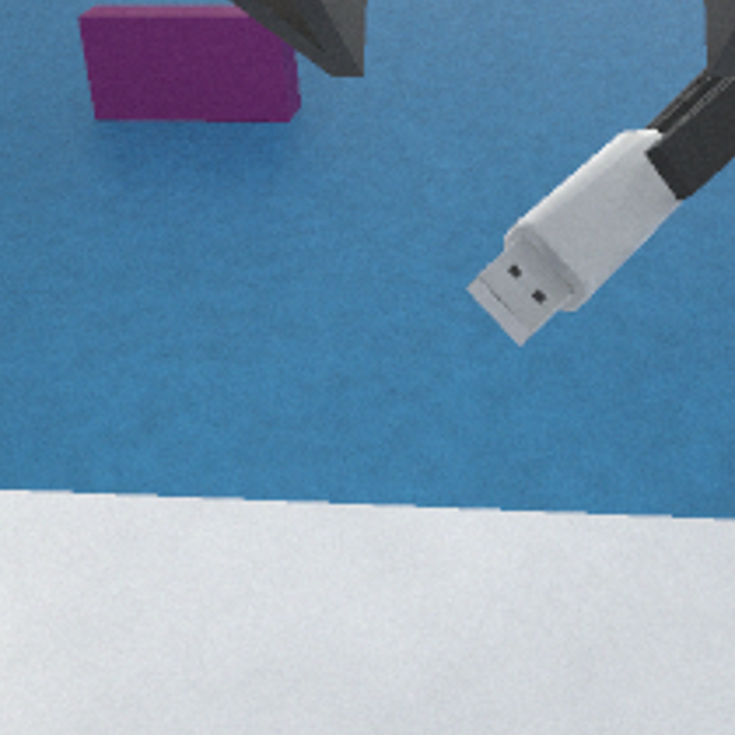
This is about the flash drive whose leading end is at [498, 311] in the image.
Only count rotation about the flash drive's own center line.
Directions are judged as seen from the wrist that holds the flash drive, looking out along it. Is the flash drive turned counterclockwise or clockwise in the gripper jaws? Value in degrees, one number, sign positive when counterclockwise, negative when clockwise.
-12
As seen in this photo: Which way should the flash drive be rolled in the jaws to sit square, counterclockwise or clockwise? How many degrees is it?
Clockwise, 12°
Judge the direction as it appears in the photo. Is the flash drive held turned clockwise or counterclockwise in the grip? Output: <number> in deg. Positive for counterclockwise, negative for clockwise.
12
